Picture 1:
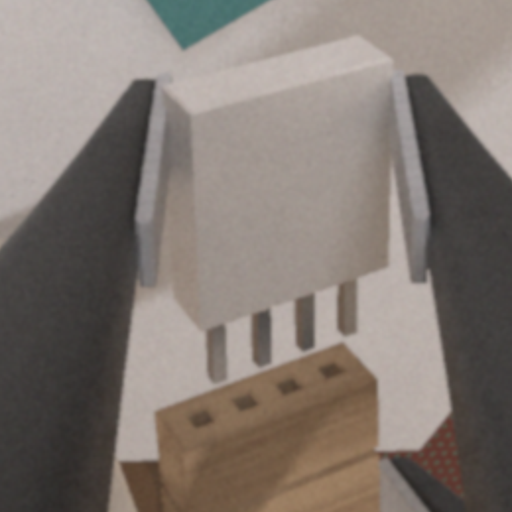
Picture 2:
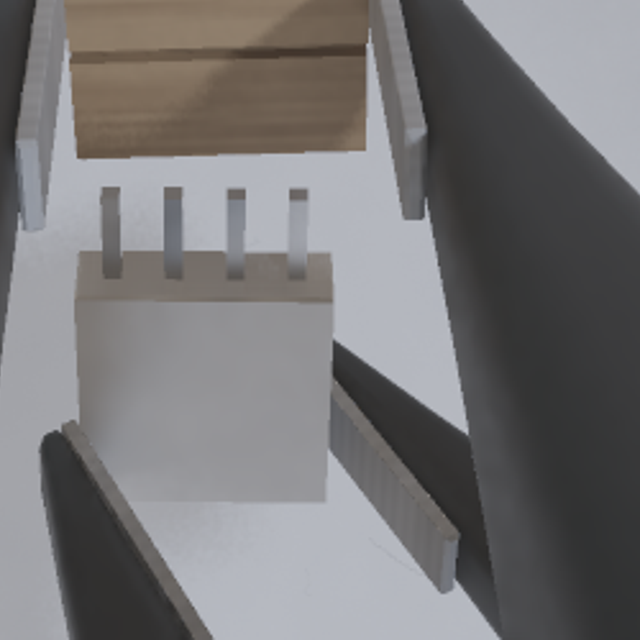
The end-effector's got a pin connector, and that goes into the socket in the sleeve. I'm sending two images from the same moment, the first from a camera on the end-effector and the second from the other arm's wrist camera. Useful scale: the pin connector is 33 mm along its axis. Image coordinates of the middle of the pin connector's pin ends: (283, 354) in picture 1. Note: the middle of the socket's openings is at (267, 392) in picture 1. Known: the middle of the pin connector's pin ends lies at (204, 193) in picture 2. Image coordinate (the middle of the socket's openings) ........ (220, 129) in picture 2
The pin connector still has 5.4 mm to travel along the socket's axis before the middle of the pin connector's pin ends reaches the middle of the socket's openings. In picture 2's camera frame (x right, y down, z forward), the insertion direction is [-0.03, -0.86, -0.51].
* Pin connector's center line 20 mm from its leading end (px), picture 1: (281, 186)
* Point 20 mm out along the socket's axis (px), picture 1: (258, 231)
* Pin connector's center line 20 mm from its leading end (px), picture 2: (204, 374)
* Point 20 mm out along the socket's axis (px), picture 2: (226, 314)
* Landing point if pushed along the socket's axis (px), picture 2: (202, 141)
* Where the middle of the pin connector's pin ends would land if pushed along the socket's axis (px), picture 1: (285, 395)

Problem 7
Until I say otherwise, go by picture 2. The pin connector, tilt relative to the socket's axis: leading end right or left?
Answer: Right

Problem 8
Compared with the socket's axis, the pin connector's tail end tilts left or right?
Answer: Left

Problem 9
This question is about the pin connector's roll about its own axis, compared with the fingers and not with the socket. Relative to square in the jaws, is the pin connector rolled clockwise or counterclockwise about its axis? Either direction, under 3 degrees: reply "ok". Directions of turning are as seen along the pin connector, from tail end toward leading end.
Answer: Counterclockwise

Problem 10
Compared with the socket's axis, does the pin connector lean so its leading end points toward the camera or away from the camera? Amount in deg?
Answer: 0 degrees

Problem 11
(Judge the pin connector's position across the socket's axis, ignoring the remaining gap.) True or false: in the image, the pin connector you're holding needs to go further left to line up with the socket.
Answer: False

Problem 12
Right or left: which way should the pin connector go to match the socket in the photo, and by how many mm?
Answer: Right, 1.5 mm

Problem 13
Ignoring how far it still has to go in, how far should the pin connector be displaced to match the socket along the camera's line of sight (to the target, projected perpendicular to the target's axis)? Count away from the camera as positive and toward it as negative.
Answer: +1.4 mm

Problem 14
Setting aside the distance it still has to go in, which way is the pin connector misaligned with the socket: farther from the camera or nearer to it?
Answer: Nearer

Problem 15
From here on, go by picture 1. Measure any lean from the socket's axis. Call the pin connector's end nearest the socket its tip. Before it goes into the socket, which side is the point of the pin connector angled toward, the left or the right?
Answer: It's angled toward the left.

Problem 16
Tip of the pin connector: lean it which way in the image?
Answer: Right
